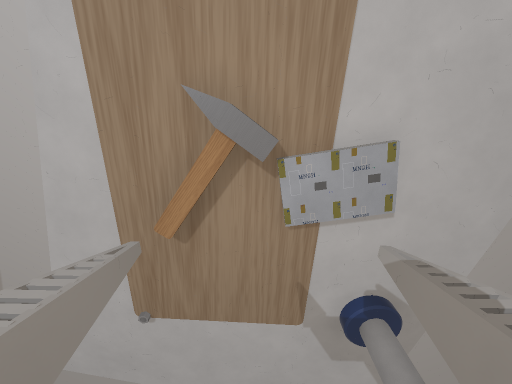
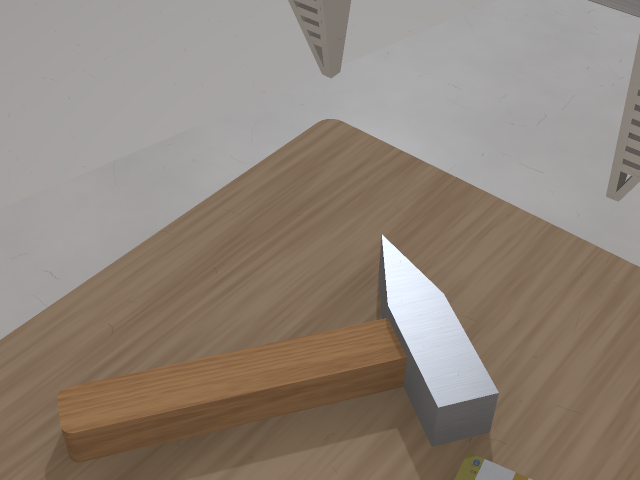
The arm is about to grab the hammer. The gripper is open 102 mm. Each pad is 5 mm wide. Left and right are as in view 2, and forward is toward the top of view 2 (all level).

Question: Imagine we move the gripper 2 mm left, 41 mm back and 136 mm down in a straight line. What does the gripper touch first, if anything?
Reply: Nothing
